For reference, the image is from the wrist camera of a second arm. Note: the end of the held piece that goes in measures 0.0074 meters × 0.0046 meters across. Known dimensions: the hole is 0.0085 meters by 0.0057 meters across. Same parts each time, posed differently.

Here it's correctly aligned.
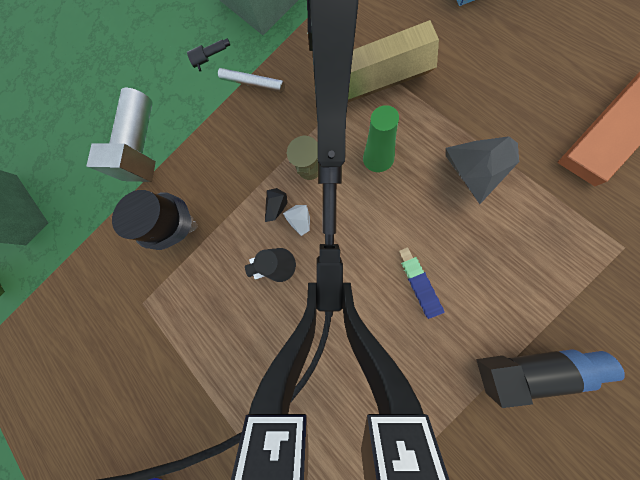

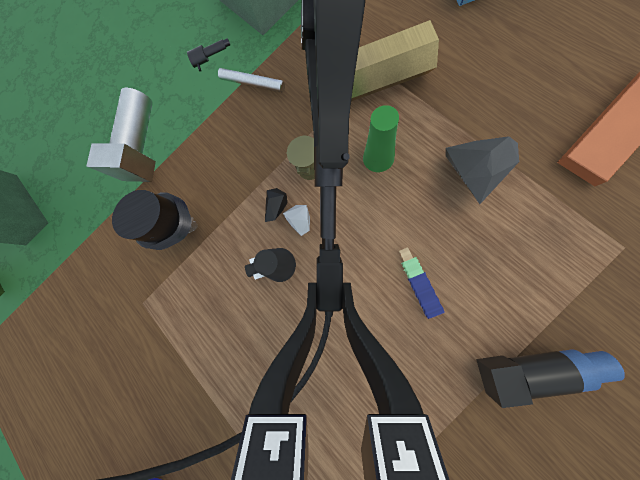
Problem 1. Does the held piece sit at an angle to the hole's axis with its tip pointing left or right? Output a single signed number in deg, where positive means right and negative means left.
0
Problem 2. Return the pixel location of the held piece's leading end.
(327, 248)
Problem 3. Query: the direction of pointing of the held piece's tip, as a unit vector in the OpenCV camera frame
[0.00, 0.98, 0.19]

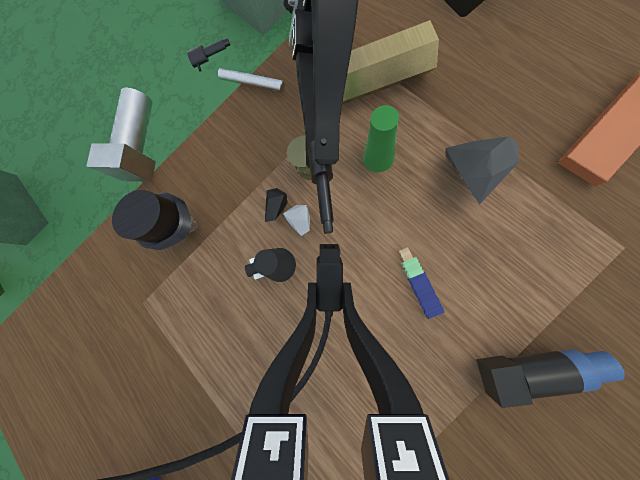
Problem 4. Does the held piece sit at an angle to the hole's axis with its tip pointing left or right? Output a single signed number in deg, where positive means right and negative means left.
7
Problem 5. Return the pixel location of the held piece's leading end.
(328, 232)
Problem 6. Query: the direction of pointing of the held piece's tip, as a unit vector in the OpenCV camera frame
[0.11, 0.99, -0.13]

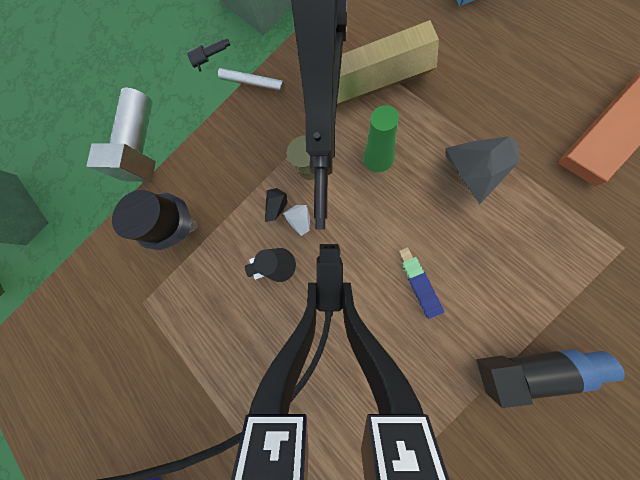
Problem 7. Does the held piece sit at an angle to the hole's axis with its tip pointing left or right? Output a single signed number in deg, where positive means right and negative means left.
-1
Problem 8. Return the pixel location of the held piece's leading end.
(320, 229)
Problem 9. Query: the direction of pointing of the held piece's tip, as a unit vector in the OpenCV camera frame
[-0.01, 1.00, 0.03]

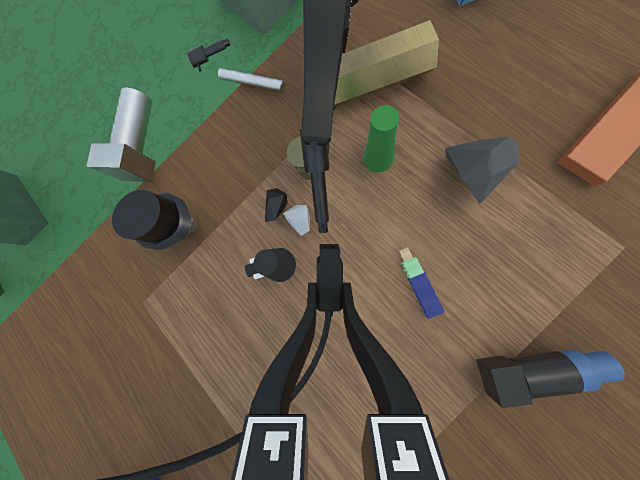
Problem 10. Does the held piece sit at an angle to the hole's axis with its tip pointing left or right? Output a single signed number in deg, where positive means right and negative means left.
5
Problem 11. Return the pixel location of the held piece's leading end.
(323, 230)
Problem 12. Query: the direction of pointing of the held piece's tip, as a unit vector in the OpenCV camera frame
[0.10, 0.92, 0.37]

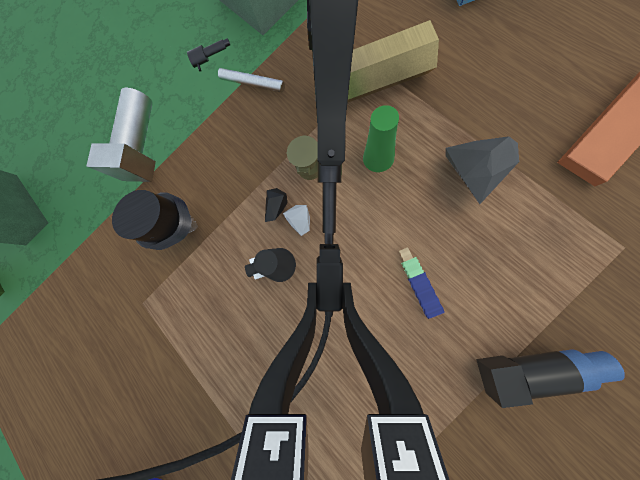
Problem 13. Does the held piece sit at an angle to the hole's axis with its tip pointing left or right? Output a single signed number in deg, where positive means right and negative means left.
0
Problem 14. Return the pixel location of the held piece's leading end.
(328, 242)
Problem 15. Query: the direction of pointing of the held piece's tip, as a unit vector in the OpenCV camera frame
[0.00, 0.98, 0.19]

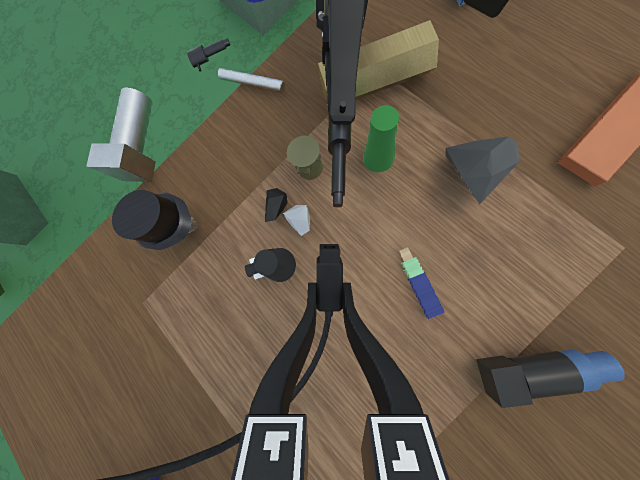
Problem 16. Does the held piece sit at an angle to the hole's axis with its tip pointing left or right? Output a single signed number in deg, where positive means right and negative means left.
-1
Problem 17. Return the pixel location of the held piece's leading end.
(337, 205)
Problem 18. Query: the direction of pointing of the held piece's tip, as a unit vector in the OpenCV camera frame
[-0.03, 0.99, -0.11]
